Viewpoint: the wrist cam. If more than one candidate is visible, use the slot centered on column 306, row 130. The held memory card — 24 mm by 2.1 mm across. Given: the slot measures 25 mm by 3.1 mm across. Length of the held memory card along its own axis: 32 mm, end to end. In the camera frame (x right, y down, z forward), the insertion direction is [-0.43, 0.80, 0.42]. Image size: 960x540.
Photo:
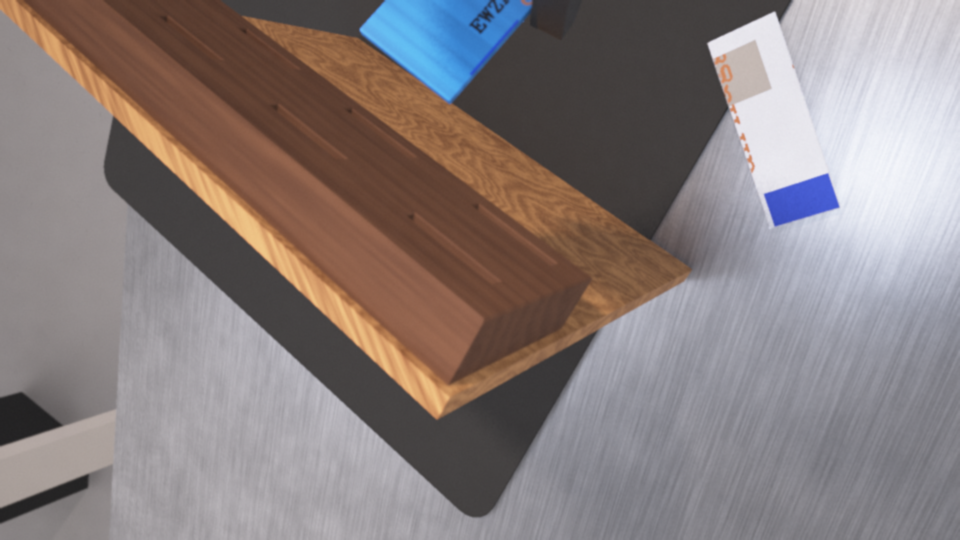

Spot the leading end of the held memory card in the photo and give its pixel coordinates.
x=404, y=67

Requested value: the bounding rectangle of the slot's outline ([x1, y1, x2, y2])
[268, 103, 345, 158]

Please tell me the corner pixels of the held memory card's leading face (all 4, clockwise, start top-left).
x=359, y=29, x=449, y=100, x=449, y=105, x=361, y=34

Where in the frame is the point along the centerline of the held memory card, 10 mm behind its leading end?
x=436, y=31

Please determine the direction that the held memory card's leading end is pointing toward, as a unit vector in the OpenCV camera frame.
[-0.64, 0.76, -0.10]

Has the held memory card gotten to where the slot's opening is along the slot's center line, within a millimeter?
No

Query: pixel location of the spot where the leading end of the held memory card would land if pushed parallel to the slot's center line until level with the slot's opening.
x=357, y=179

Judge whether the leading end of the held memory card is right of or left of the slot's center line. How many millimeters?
Right, 14.5 mm

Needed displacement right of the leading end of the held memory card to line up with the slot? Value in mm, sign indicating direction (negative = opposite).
-14.5

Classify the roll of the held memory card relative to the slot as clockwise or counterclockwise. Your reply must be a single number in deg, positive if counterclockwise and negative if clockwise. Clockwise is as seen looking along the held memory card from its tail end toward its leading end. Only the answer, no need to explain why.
15

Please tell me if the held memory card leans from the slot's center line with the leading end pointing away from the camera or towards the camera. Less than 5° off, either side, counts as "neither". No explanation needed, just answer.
Towards

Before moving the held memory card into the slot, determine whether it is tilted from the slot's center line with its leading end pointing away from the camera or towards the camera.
Towards

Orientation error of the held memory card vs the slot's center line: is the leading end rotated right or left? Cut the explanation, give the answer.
Left

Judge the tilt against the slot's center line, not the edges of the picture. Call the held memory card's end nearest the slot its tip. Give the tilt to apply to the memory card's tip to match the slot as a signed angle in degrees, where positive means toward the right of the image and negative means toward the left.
+20°

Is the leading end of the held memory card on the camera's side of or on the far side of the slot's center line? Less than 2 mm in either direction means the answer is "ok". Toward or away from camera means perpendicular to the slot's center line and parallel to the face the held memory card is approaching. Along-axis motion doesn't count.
Camera's side

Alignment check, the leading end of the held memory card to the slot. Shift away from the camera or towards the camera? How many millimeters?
Away, 16.1 mm
